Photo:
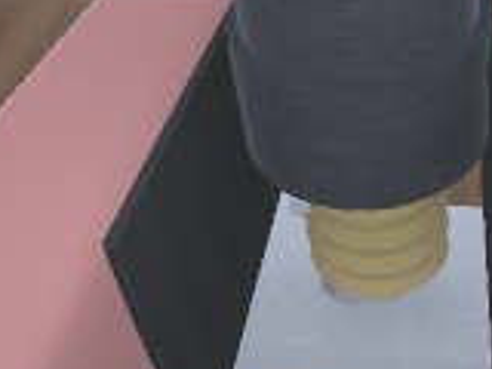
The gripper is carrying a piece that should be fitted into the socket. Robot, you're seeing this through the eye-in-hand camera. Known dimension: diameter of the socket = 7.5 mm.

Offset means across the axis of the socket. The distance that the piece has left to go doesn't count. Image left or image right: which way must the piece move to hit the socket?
Image left

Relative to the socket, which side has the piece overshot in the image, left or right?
Right

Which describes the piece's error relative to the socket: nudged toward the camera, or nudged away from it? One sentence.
It's nudged toward the camera.

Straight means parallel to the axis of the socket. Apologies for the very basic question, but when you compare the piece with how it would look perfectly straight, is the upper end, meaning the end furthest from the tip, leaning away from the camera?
No

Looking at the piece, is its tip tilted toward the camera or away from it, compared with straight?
away

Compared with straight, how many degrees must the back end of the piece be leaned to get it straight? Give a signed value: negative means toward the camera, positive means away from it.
+3°
